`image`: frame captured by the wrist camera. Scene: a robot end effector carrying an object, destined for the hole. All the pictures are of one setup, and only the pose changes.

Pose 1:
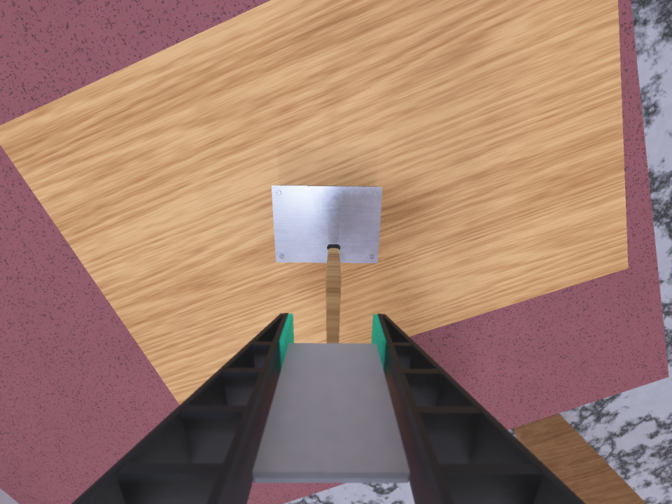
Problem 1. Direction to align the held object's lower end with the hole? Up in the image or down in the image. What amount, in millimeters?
0 mm
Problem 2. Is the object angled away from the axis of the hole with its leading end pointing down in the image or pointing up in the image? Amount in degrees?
0.0°
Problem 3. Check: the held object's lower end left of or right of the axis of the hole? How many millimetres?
0 mm
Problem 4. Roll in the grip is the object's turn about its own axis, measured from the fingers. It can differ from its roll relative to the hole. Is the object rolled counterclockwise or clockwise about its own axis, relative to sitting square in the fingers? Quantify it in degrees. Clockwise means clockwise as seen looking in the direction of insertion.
0.0°
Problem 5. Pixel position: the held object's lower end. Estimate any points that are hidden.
(333, 249)
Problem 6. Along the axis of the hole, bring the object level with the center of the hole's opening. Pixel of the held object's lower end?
(333, 247)
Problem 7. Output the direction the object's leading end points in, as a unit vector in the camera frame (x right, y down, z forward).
[-0.01, -0.28, 0.96]

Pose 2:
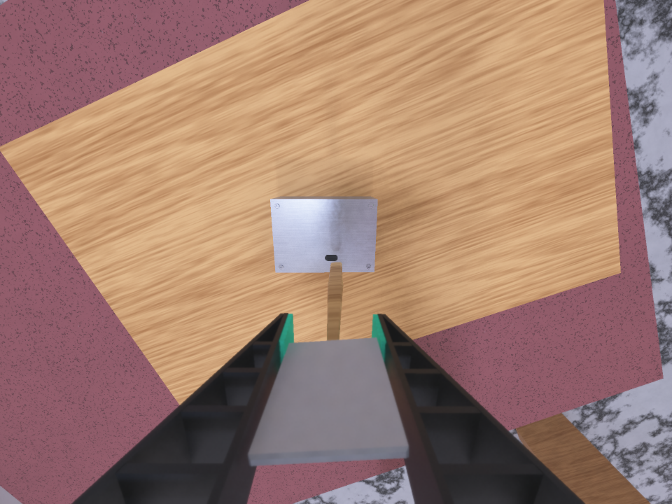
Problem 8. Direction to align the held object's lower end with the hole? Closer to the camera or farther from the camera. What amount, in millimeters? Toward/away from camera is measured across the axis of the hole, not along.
closer, 2 mm
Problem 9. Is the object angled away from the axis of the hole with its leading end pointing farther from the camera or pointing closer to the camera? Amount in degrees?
farther, 6.0°
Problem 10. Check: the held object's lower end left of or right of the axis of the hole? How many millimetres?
right, 4 mm
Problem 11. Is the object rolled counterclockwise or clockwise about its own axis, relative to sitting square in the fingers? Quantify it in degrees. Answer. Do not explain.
counterclockwise, 5.0°
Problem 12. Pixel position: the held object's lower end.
(336, 263)
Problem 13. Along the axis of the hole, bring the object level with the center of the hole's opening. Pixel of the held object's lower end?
(336, 259)
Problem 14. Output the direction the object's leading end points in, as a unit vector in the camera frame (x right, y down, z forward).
[0.01, -0.17, 0.98]

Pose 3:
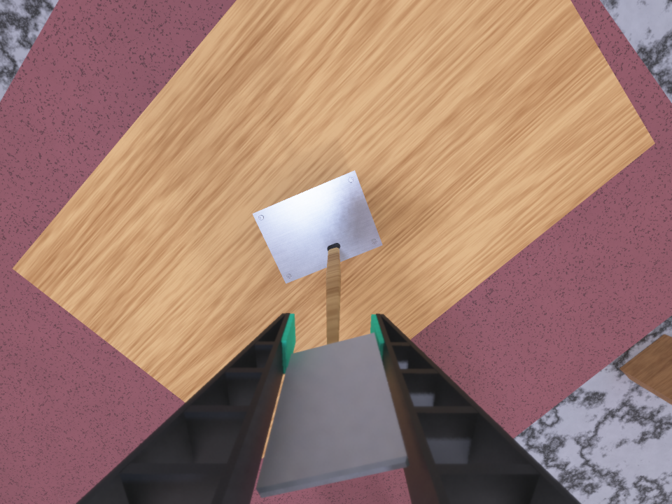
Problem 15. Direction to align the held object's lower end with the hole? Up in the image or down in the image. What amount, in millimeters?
up, 1 mm
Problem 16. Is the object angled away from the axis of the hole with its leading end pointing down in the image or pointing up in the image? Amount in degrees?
up, 3.5°
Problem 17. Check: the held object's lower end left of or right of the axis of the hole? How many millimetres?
0 mm
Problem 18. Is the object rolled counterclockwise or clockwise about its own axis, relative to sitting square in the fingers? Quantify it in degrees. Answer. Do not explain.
counterclockwise, 17.0°
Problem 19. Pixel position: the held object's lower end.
(333, 249)
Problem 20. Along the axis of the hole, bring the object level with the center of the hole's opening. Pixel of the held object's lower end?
(333, 249)
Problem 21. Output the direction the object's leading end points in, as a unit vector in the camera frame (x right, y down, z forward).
[-0.01, -0.28, 0.96]
